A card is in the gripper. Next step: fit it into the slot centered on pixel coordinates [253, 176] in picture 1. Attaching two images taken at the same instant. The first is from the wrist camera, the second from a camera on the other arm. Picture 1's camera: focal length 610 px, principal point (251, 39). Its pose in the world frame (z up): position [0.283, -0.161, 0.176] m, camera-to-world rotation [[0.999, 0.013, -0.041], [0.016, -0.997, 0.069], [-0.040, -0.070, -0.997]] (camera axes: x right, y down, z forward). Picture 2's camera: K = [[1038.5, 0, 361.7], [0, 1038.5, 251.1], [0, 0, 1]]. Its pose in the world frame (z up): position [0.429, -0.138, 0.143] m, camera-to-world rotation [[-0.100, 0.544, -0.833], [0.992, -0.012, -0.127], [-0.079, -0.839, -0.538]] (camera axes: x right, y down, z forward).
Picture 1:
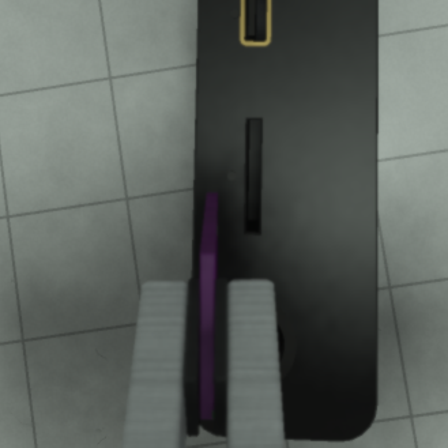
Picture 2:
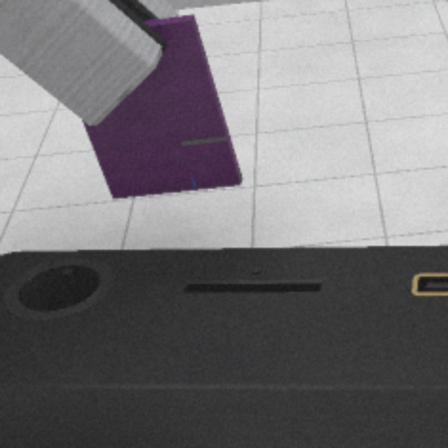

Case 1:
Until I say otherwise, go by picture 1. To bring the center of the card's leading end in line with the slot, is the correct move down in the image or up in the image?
Up
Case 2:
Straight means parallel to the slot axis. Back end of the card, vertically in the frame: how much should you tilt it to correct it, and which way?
5°, up
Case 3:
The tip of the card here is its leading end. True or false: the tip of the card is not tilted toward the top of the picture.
False
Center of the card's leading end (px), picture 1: (211, 253)
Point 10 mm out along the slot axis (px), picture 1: (251, 183)
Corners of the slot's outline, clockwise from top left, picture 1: (247, 119), (260, 119), (258, 233), (245, 232)
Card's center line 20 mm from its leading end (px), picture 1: (209, 299)
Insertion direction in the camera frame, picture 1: [0.04, 0.07, 1.00]
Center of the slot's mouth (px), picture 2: (251, 286)
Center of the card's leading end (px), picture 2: (177, 189)
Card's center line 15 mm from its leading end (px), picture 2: (152, 117)
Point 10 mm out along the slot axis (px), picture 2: (243, 239)
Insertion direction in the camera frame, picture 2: [0.08, 0.84, 0.54]
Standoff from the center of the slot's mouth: 16 mm
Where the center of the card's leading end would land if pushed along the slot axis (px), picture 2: (192, 264)
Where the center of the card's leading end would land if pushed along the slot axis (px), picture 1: (219, 233)
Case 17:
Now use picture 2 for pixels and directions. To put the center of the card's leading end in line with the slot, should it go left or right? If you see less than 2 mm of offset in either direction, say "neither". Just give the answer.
Right
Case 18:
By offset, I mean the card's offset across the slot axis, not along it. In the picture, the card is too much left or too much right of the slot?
Too much left
